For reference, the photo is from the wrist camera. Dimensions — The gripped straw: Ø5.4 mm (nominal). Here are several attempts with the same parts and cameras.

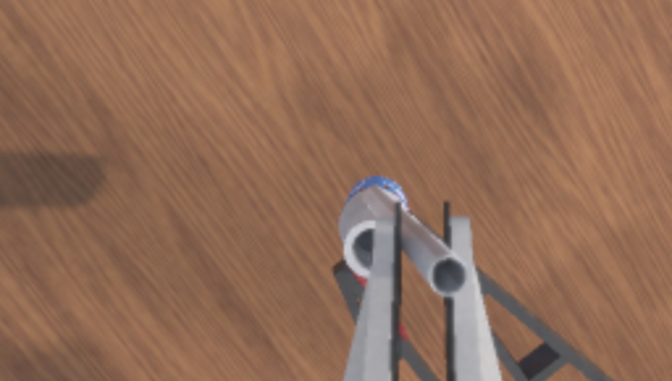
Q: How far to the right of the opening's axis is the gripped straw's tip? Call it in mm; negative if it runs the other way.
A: 0.5
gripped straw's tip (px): (374, 196)
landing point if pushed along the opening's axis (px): (374, 194)
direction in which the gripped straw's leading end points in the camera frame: [-0.14, 0.04, 0.99]

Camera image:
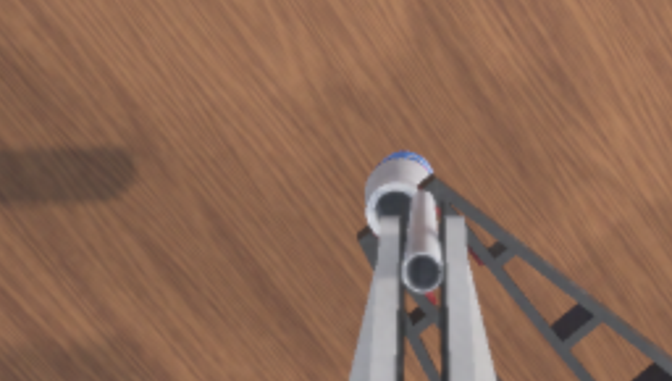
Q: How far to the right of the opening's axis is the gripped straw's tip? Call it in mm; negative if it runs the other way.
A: 6.7
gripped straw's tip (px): (422, 201)
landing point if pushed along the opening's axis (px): (422, 201)
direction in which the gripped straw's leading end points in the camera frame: [0.00, 0.06, 1.00]

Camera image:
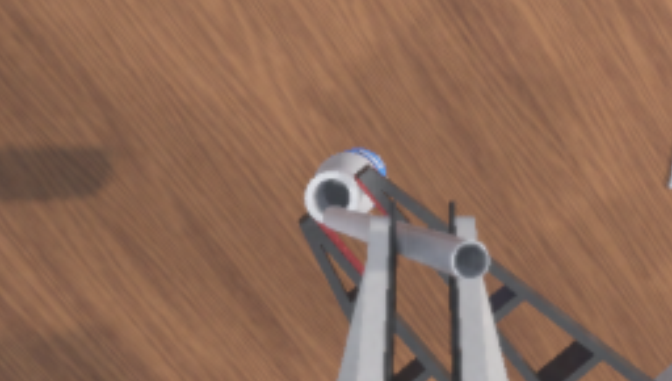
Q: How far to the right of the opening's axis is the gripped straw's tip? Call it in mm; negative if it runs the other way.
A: 3.2
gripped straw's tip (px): (333, 217)
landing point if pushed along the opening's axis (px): (343, 207)
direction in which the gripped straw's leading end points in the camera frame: [-0.26, 0.10, 0.96]

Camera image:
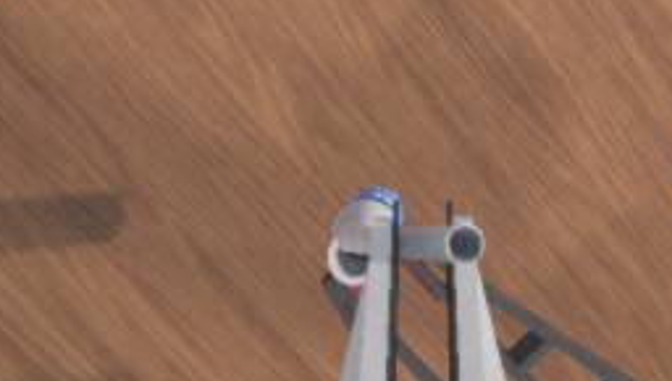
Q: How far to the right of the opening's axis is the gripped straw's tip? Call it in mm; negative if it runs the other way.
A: 0.4
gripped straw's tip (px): (348, 240)
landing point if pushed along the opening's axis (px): (355, 227)
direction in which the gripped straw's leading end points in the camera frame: [-0.22, 0.18, 0.96]

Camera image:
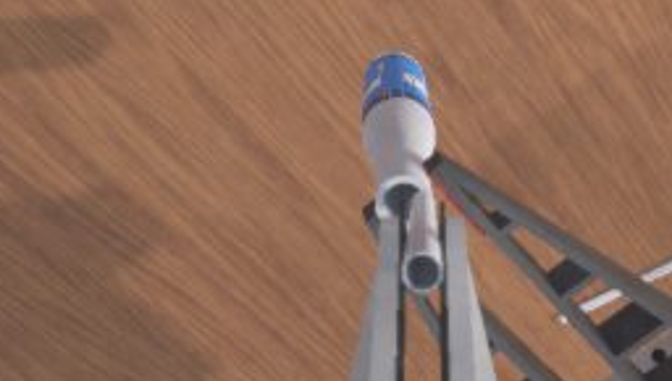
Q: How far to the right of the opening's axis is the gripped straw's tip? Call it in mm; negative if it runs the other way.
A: 4.5
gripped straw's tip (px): (422, 201)
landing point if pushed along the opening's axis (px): (422, 200)
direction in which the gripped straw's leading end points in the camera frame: [0.00, 0.06, 1.00]

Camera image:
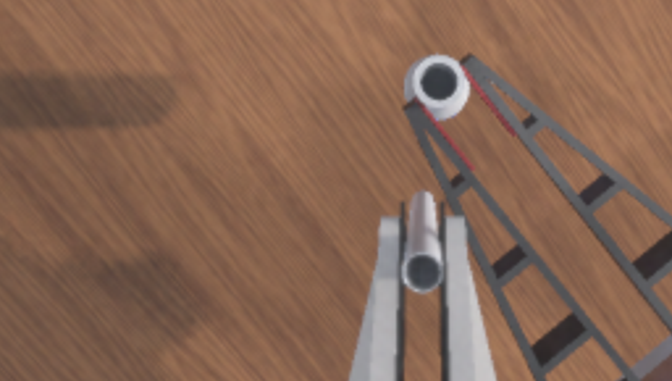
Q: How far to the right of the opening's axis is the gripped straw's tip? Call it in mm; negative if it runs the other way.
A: -4.6
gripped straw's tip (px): (422, 202)
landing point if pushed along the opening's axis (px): (422, 192)
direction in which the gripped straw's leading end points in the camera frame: [0.00, 0.06, 1.00]

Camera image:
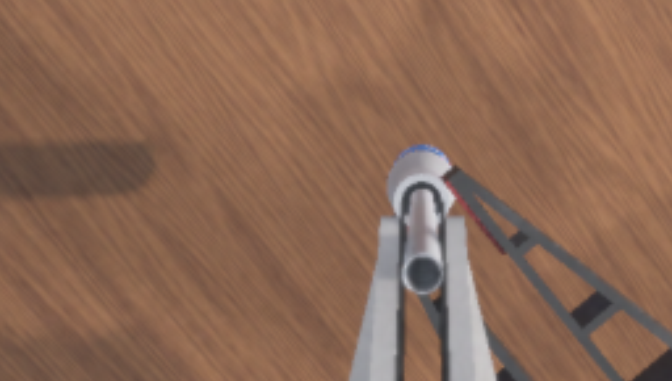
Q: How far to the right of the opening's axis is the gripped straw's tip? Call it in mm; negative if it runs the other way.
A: 0.1
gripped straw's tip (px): (422, 199)
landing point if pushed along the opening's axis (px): (422, 196)
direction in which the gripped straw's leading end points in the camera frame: [0.00, 0.05, 1.00]

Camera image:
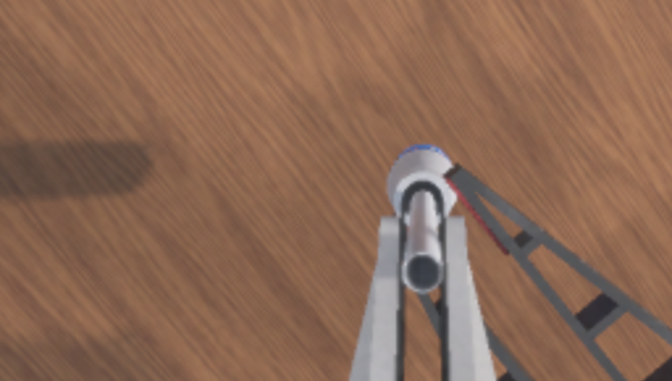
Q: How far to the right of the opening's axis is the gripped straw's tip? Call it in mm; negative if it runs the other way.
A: 0.0
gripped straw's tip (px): (422, 201)
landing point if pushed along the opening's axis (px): (422, 200)
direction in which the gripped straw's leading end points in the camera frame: [0.00, 0.06, 1.00]
